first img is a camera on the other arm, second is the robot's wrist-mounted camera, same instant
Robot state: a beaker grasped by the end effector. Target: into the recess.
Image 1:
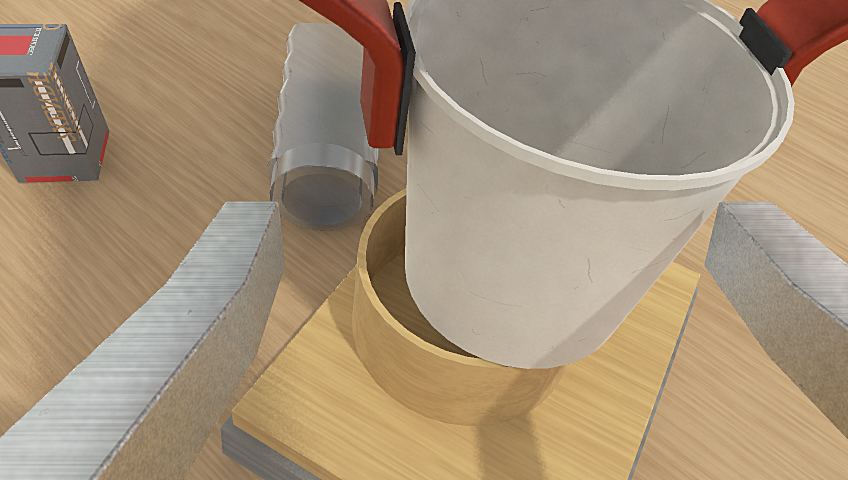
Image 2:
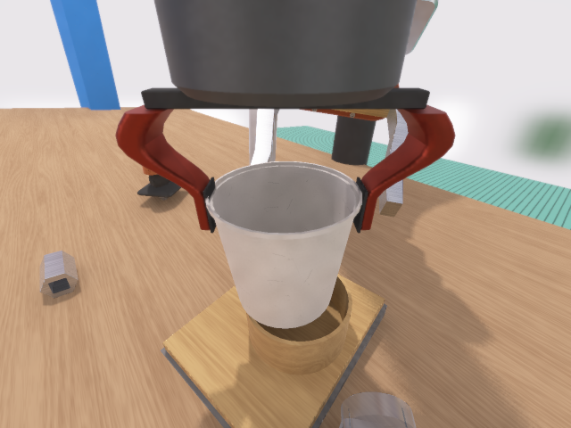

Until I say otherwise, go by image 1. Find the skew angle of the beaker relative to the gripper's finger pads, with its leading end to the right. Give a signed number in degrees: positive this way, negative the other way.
0

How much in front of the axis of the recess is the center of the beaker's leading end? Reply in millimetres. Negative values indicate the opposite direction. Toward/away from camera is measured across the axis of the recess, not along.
0.9

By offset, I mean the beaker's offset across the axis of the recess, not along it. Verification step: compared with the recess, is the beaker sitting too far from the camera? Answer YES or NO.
NO

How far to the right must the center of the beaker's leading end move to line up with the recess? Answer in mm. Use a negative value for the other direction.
-8.7

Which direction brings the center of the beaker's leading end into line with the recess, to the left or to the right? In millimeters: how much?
Left, 8.7 mm
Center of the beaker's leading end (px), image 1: (514, 272)
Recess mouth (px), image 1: (479, 261)
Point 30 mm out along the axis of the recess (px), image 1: (506, 170)
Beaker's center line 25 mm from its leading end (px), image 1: (540, 199)
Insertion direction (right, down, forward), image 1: [-0.12, 0.66, 0.74]
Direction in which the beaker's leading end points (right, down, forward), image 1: [-0.12, 0.66, 0.74]
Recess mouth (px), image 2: (298, 294)
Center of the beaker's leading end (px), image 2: (285, 286)
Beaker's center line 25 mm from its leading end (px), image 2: (284, 253)
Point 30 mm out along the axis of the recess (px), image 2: (299, 253)
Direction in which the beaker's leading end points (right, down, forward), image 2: [0.01, 0.84, 0.54]
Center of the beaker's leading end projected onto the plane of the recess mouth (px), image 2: (285, 287)
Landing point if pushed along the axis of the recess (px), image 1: (513, 274)
